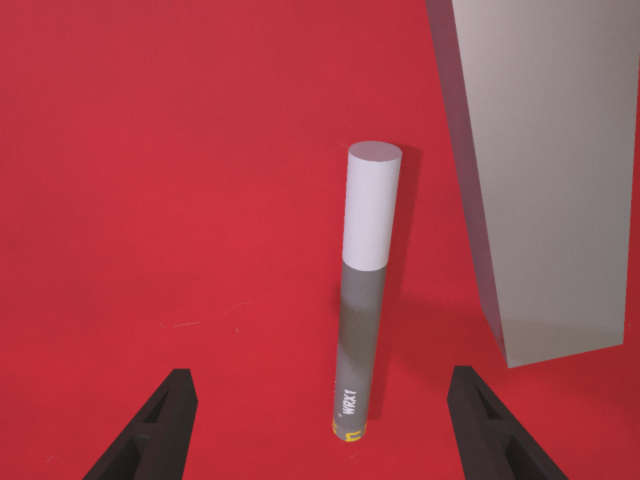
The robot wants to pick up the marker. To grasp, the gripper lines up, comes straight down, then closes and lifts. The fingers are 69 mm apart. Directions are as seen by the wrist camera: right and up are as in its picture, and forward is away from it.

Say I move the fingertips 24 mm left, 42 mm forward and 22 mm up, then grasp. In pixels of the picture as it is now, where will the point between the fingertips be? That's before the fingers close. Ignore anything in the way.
(256, 286)

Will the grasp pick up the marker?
No

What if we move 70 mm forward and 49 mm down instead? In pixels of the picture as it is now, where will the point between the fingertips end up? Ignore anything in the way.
(321, 444)

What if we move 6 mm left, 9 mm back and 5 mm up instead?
(296, 375)

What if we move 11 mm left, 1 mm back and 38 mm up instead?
(279, 245)

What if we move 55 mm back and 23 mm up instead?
(324, 347)

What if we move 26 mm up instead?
(322, 289)
